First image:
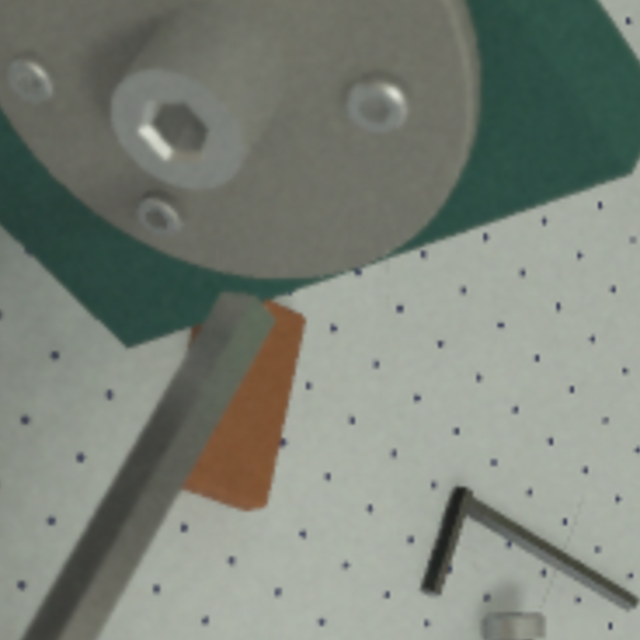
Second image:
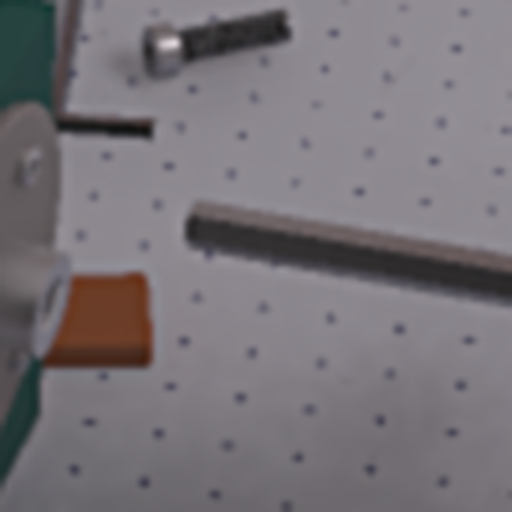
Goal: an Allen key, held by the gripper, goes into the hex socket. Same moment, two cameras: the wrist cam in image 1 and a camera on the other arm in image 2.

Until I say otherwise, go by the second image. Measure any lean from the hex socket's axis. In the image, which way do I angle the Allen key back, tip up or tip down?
Tip up

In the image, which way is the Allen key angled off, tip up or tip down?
Tip down

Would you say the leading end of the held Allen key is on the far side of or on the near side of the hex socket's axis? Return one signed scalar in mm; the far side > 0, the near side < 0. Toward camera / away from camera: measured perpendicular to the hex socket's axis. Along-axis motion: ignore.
4.1

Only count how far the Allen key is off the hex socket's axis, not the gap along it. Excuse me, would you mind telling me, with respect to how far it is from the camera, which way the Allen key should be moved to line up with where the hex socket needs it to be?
Nearer the camera

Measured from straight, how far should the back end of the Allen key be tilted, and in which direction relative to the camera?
4°, away from the camera
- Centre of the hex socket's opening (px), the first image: (175, 132)
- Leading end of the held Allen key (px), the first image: (245, 313)
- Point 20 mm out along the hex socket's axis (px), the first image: (67, 299)
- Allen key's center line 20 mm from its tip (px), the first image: (144, 488)
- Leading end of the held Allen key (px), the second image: (189, 224)
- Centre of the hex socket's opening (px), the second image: (52, 305)
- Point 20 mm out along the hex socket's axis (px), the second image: (207, 344)
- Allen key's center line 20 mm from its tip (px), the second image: (349, 252)
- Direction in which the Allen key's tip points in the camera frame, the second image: [-0.88, -0.23, 0.41]
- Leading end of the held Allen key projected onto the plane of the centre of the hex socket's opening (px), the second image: (88, 199)
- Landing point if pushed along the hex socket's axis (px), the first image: (314, 200)

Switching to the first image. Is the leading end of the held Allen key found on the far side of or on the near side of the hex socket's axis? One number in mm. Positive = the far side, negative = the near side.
-2.1
